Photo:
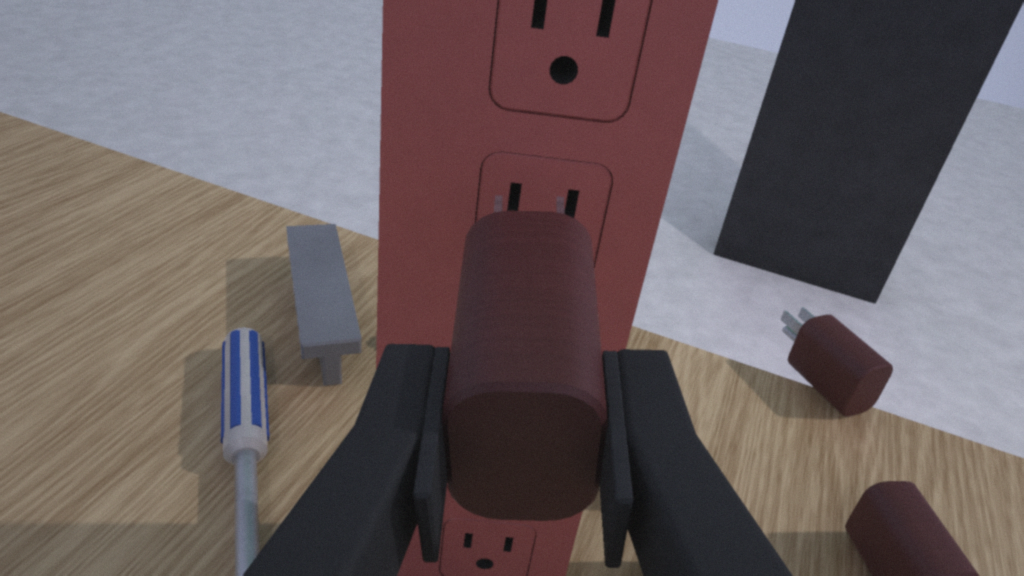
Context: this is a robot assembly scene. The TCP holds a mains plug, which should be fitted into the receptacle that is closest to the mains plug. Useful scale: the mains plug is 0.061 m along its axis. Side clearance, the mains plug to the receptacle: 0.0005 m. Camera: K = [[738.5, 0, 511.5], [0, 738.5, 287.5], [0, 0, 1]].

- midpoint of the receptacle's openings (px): (539, 221)
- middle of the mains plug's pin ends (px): (528, 227)
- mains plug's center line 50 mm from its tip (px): (524, 407)
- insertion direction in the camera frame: [0.03, -0.57, 0.82]
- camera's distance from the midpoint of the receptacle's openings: 16.7 cm
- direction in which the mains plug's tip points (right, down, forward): [0.03, -0.65, 0.76]
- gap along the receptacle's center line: 8 mm
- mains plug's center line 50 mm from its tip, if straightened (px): (526, 384)
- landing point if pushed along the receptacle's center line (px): (529, 210)
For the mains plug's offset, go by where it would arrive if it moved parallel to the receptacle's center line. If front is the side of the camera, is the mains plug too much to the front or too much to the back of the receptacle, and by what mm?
Too much to the front, 3 mm.
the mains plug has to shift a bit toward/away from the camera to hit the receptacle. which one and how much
away, 3 mm
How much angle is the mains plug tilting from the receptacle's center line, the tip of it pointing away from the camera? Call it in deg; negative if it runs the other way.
-6
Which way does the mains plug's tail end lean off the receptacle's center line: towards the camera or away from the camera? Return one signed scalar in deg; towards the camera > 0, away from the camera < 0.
-6
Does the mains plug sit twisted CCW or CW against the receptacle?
It sits twisted 6° CCW.
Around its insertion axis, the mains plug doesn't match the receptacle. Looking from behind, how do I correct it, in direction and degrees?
Clockwise by 6°
